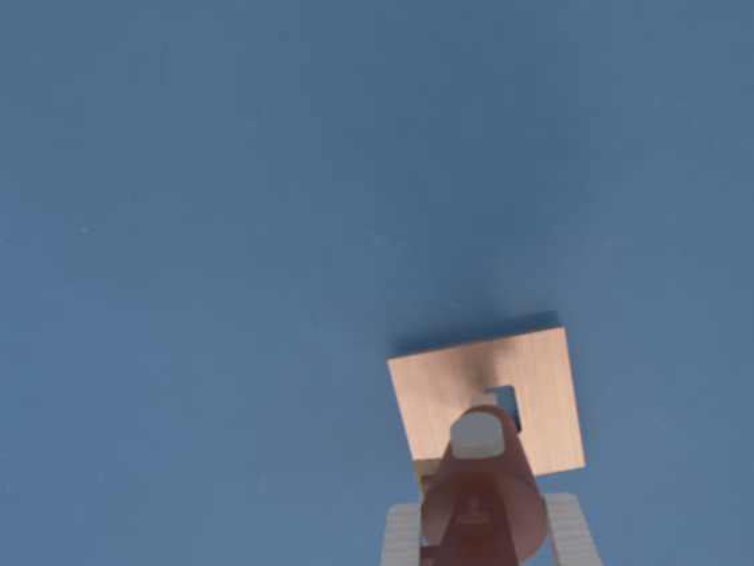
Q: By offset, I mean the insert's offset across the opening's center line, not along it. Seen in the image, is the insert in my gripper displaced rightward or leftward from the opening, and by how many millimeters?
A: Leftward, 4 mm
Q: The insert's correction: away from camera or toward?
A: Away from the camera.
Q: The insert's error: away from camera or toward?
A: Toward the camera.
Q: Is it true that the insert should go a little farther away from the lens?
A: Yes
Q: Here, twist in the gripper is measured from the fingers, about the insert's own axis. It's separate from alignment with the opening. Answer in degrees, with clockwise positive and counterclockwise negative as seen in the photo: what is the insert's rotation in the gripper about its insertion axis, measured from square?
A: -4.6°
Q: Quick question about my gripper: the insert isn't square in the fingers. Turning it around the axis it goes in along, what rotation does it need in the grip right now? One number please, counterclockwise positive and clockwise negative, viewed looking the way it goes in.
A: -4.6°
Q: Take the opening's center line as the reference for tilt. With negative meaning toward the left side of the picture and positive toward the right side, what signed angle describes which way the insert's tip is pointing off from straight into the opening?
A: +5.4°
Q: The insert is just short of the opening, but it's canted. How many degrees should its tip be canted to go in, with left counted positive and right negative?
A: +5.4°
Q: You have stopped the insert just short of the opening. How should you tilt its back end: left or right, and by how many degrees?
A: Right, 5.4°
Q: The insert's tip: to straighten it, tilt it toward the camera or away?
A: Away, by 3.1°.
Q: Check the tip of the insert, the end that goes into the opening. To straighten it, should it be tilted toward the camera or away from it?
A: Away from it
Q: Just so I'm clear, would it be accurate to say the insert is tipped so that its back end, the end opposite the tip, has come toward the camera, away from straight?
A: No
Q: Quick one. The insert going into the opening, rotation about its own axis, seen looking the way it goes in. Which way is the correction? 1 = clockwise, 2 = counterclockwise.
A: 2
